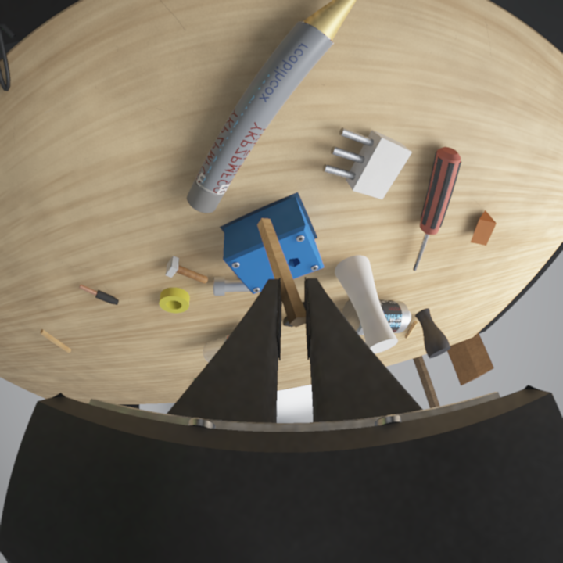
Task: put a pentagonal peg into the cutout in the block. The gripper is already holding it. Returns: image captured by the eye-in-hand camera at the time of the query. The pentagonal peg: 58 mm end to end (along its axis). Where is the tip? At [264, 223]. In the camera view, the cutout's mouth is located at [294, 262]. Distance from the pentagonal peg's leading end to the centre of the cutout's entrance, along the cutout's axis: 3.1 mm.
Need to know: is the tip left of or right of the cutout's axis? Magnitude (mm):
Left, 11.7 mm

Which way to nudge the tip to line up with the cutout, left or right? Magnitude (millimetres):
Right, 11.7 mm

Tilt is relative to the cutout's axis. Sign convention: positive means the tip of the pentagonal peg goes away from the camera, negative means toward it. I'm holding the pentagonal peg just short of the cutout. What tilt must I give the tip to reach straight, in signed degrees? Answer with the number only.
2

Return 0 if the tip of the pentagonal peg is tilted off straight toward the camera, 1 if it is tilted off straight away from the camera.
0

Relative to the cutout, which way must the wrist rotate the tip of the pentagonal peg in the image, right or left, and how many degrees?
Right, 7 degrees

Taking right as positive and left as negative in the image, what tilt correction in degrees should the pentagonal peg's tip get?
7°

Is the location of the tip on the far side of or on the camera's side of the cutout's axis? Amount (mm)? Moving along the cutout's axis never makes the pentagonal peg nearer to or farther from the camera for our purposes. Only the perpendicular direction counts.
Camera's side, 34.8 mm

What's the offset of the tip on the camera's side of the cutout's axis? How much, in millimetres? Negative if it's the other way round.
34.8

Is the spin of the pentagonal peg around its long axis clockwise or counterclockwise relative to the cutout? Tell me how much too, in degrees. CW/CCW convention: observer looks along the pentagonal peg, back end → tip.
Hard to tell from this view: probably between 44° clockwise and 14° clockwise. I'd look again from closer, or from another side.
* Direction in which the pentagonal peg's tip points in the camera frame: [-0.27, -0.75, 0.60]
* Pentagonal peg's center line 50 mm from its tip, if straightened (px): [276, 305]
